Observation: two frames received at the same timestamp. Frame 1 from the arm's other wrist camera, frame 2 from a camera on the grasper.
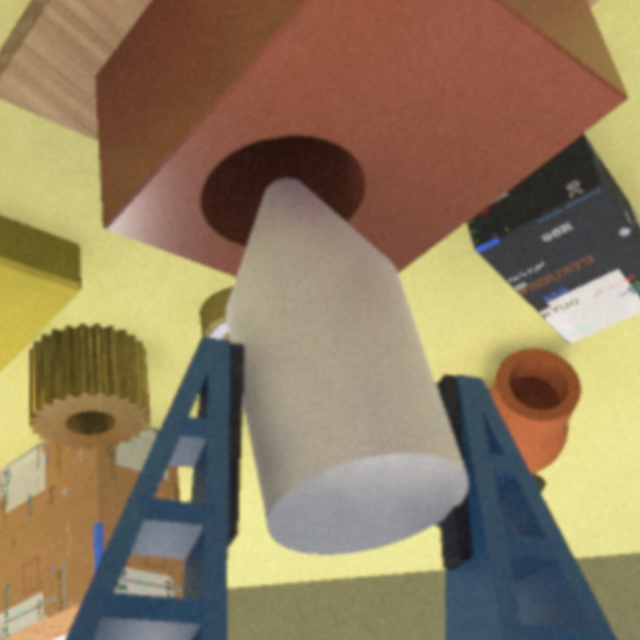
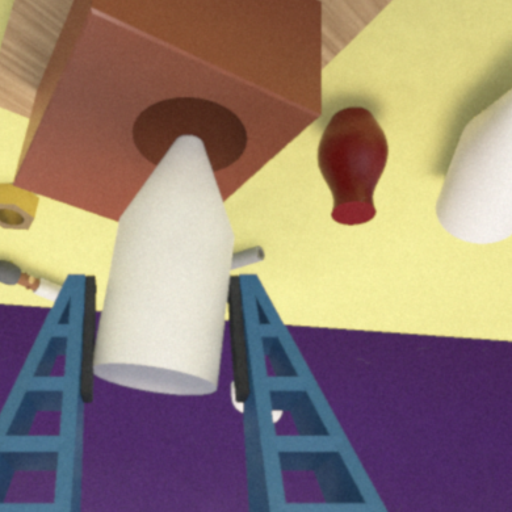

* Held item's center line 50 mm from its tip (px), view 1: [356, 463]
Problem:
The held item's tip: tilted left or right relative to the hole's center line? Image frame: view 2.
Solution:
Right
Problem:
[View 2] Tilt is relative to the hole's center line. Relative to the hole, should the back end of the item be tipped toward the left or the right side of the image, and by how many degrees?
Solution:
Toward the right side, 2 degrees
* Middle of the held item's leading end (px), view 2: [189, 143]
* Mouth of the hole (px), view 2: [189, 139]
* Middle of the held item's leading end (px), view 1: [284, 194]
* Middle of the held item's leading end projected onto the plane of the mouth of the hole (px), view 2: [189, 142]
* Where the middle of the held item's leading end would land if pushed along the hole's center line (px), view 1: [284, 191]
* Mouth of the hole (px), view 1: [283, 196]
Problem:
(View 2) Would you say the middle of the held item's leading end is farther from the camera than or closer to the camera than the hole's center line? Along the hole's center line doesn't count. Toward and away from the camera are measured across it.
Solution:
Farther
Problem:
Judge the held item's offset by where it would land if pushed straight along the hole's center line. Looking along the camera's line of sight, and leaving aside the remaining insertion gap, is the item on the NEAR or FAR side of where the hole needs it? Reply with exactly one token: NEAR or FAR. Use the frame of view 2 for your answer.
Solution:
FAR
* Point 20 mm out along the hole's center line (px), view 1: [301, 299]
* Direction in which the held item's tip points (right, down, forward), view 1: [-0.19, -0.82, 0.54]
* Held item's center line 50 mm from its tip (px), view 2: [158, 348]
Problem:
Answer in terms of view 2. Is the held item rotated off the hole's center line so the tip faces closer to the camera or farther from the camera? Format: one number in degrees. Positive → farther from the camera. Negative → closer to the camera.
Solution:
-6
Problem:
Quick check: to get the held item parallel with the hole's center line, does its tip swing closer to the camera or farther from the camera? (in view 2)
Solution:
Farther
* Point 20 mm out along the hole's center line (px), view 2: [180, 211]
